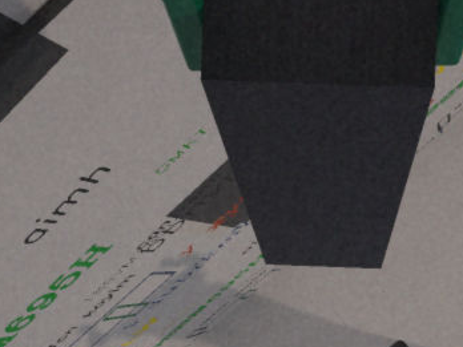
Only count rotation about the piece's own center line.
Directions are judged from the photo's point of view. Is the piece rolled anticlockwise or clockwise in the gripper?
clockwise
